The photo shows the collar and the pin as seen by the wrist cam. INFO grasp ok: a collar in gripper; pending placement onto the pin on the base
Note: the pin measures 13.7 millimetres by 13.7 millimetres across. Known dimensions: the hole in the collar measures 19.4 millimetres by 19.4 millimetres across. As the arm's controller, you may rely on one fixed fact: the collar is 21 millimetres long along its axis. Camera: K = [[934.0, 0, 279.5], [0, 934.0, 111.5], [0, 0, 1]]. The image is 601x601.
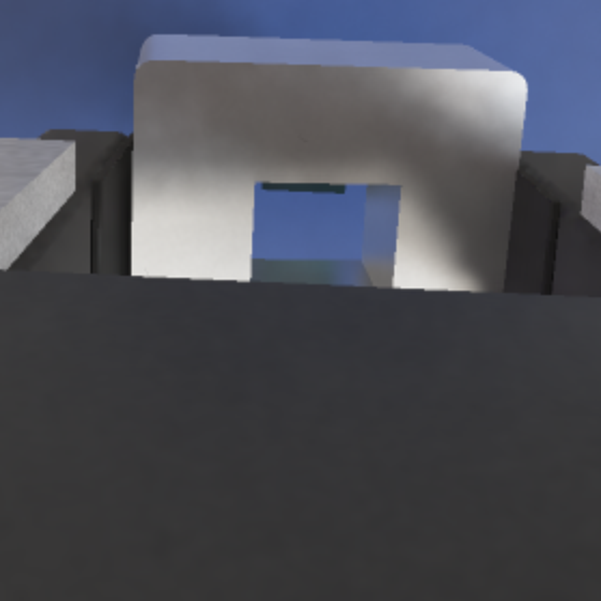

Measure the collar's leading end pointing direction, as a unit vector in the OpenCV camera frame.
[-0.10, -0.23, 0.97]

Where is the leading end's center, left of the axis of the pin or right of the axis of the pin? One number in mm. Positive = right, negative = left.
-0.4

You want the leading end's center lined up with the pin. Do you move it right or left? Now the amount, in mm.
0.4 mm right

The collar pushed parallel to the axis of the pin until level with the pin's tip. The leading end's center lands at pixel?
(302,186)

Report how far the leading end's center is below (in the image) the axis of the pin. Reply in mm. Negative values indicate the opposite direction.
+6.0

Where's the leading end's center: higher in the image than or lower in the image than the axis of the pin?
lower

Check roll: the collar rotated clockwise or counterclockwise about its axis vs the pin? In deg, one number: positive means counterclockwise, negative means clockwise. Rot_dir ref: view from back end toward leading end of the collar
0

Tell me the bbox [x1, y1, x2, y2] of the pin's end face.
[261, 107, 350, 193]

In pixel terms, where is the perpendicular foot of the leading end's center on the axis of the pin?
(307,163)

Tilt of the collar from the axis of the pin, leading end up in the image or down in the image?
up

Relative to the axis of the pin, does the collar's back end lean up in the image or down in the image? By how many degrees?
4° down

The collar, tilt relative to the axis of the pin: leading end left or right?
left

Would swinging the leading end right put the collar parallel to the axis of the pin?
yes

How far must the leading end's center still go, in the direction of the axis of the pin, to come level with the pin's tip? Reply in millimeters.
Hard to tell from nearly end-on: roughly 4 to 20 mm. A side view would help.

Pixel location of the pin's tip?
(305,151)

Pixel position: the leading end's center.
(304,200)
